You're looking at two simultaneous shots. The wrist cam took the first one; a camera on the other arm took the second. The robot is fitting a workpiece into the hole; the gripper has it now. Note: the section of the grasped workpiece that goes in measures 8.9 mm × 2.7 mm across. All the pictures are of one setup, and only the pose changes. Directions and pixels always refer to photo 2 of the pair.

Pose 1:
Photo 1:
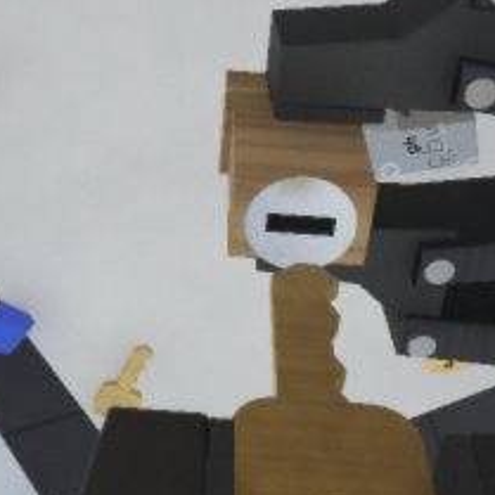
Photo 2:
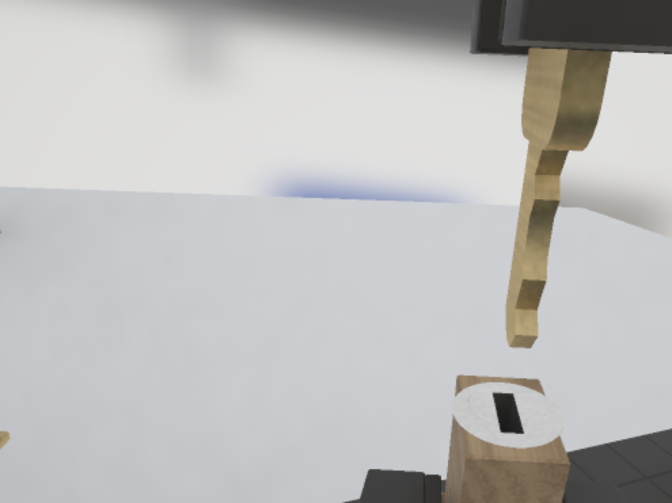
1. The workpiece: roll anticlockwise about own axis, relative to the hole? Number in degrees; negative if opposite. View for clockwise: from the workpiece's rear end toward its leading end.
0
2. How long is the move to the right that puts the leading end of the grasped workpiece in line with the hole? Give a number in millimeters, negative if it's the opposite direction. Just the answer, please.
0.0
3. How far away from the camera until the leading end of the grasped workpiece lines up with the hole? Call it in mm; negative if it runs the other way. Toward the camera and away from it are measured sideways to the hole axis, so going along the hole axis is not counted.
0.0
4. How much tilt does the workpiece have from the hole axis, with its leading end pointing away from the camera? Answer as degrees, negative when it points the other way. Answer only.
0

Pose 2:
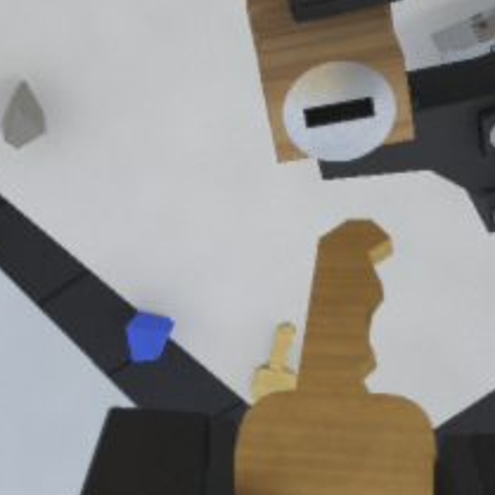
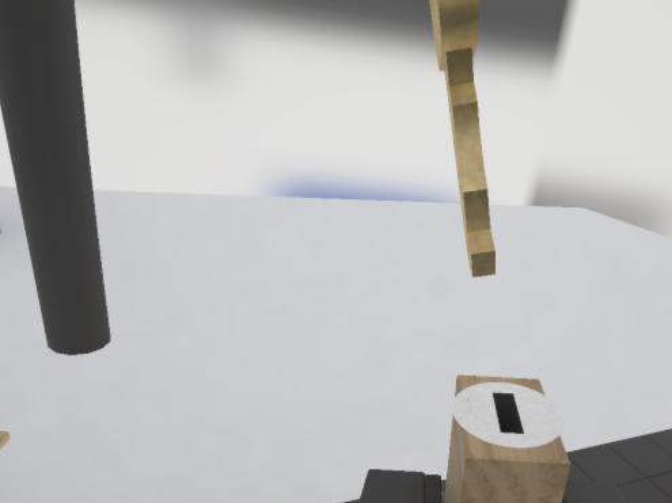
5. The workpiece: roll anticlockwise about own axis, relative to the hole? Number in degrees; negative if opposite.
0
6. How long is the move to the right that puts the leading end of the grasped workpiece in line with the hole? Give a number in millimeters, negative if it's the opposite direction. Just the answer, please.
5.3
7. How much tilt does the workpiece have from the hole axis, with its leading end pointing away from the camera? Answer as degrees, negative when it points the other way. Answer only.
-11

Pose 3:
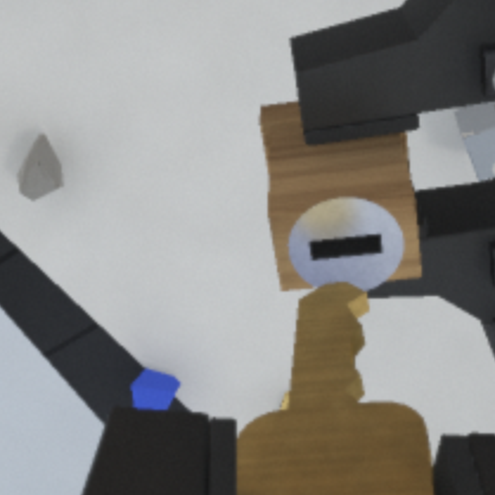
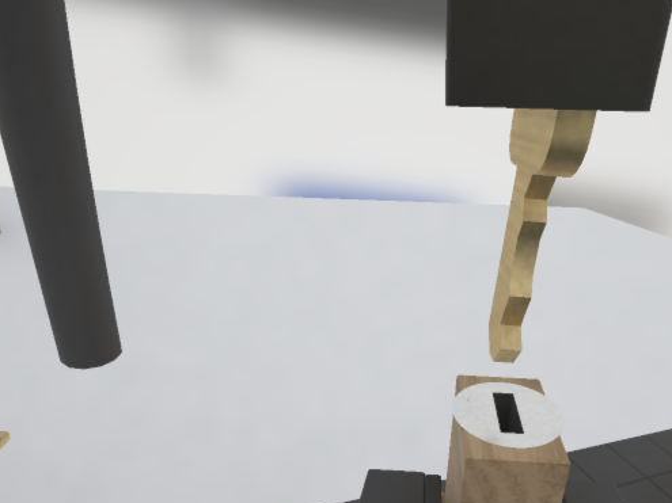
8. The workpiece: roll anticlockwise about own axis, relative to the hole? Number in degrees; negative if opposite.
3
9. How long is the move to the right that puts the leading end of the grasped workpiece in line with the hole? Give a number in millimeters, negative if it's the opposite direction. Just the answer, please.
1.9
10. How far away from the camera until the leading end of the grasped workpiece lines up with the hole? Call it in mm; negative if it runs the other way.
-1.3
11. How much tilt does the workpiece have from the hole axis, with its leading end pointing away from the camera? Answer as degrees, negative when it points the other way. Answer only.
-4
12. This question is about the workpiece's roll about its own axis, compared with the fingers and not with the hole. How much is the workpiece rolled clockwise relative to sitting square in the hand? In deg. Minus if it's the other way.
-17

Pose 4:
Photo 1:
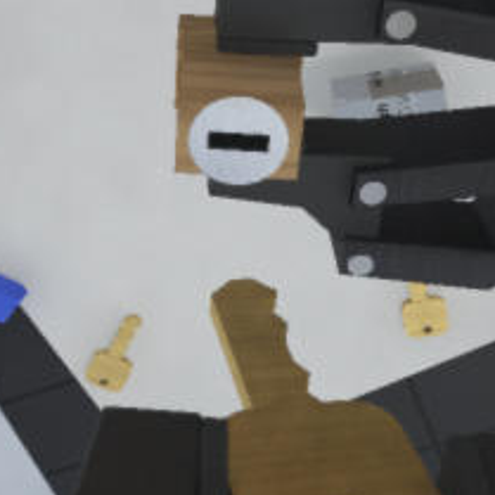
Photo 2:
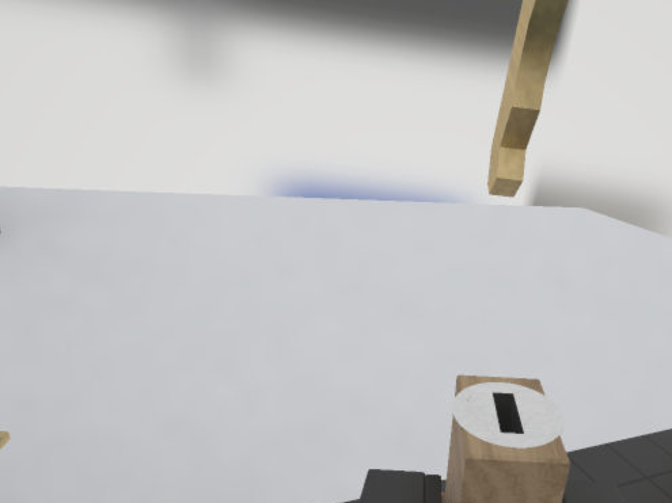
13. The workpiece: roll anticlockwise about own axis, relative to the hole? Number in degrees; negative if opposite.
-1
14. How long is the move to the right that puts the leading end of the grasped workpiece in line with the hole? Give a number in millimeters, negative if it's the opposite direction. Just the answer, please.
4.5
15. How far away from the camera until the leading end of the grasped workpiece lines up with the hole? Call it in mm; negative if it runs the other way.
1.4
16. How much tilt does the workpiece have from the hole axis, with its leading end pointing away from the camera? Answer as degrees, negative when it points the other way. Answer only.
12
